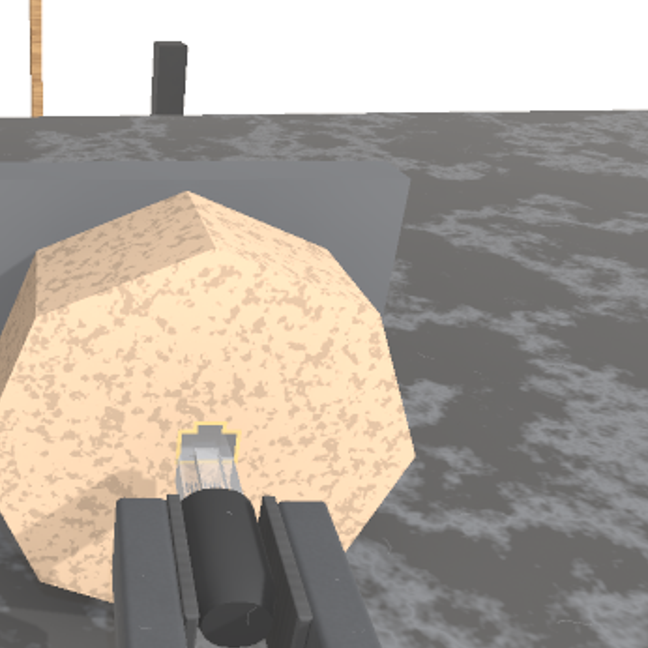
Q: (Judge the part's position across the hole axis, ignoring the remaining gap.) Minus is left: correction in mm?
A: 2.2 mm

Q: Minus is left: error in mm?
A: -2.2 mm

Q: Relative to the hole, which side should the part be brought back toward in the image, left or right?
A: Right

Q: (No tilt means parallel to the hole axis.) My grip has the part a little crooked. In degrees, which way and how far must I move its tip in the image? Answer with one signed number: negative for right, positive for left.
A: 3°

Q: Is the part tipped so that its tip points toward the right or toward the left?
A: Its tip points toward the right.

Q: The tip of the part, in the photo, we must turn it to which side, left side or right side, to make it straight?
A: left
